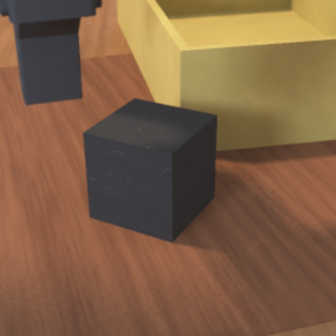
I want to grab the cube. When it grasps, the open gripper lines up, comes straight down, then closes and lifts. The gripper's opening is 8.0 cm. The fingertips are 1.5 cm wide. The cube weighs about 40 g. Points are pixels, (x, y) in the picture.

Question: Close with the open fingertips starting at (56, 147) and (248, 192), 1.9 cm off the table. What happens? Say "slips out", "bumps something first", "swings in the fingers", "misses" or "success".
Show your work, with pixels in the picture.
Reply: Way in: clear.
The fingers overlap it by 1.6 cm from their tips.
Width at the pads: 3.5 cm
Once gripped, the pads press on it head-on.
Weight: about 40 g
Center of mass: (152, 167), 0.4 cm horizontally from the middle of where it's gripped
The pads can hold that.
Answer: success
